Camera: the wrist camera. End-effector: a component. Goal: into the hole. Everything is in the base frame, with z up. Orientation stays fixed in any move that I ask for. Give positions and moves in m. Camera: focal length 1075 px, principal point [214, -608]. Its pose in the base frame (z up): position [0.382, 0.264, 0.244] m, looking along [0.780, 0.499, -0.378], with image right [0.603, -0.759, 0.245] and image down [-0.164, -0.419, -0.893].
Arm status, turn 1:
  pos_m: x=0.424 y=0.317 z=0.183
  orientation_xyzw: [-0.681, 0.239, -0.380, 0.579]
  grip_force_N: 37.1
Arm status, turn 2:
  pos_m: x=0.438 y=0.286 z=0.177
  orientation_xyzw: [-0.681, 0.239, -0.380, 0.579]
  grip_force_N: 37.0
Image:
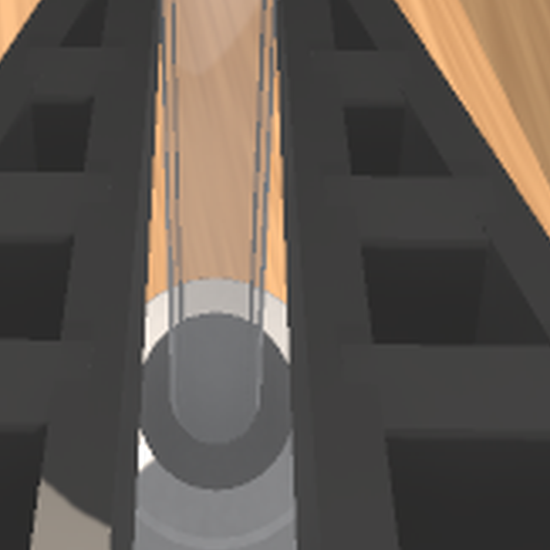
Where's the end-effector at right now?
x=0.438 y=0.286 z=0.177
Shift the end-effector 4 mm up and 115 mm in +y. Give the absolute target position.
x=0.438 y=0.401 z=0.181
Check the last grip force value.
37.0 N
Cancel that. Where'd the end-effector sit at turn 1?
x=0.424 y=0.317 z=0.183
